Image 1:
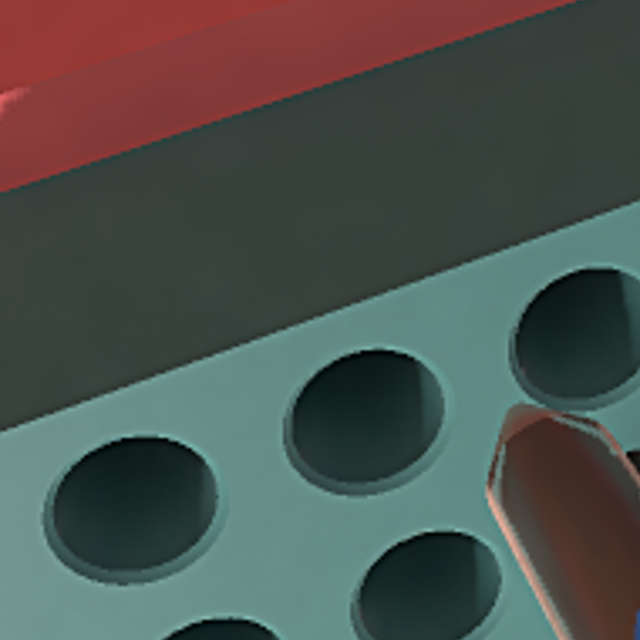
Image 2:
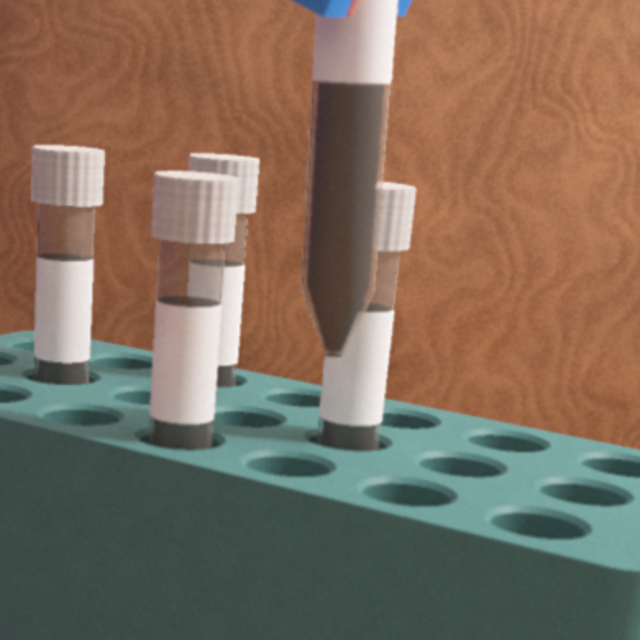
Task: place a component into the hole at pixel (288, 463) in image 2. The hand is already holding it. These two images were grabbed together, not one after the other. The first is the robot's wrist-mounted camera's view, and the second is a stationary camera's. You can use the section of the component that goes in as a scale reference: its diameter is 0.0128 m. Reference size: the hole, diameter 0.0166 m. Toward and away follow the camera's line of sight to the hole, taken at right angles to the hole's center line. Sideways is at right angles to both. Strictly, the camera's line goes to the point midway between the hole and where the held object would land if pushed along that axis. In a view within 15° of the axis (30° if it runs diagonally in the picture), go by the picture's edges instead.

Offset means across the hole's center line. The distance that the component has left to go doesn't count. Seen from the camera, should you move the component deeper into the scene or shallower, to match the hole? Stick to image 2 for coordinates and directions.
Deeper
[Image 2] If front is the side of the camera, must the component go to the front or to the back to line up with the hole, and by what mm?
To the back, 15.4 mm.
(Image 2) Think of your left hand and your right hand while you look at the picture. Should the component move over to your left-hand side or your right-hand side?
It should move over to the left-hand side.
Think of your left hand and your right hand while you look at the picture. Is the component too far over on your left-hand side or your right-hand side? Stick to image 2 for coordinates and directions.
It's too far over on the right-hand side.
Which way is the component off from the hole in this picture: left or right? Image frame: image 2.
right
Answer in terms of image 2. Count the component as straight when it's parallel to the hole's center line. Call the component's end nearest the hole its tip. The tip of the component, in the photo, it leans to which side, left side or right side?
right
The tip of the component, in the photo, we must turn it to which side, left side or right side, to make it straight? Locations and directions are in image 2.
left
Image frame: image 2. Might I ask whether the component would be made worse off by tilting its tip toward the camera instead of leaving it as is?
No
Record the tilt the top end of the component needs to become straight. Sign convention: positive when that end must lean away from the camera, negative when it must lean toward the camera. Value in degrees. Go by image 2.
2°
